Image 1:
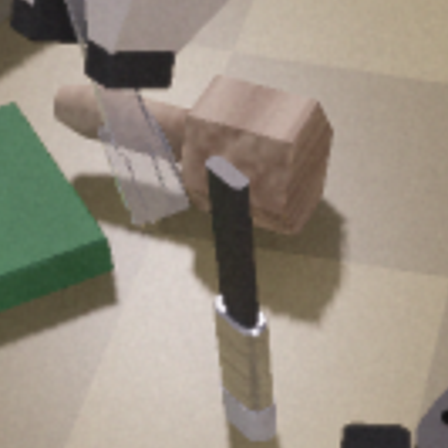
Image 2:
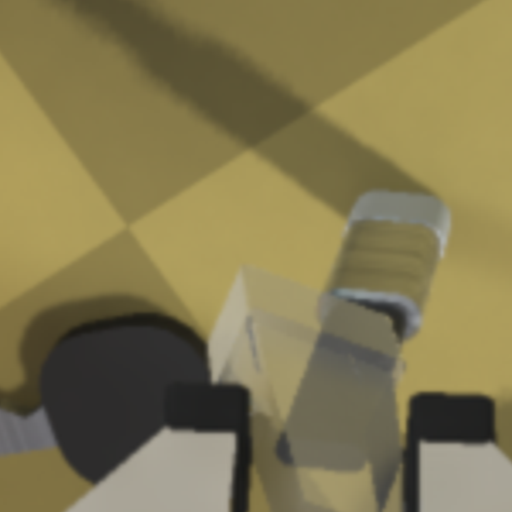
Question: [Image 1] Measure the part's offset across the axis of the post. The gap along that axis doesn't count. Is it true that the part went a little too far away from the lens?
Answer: No

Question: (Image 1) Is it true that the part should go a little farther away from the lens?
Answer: Yes

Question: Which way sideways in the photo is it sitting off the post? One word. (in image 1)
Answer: left

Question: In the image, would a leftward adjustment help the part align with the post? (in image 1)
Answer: No

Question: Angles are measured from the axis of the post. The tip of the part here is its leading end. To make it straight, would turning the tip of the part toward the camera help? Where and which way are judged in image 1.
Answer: No

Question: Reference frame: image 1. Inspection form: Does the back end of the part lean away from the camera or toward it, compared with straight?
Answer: The back end leans 12.2° away from the camera.

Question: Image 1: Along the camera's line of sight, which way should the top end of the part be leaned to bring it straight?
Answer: Toward the camera

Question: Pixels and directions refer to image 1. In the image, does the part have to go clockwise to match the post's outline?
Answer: No.

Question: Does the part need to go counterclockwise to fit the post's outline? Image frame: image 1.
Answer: Yes

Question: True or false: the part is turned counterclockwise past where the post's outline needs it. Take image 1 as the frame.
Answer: False

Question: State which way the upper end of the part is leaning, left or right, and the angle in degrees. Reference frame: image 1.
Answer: Left, 10.4 degrees

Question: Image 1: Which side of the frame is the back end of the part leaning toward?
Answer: Left

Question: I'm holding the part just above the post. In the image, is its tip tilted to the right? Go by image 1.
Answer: Yes
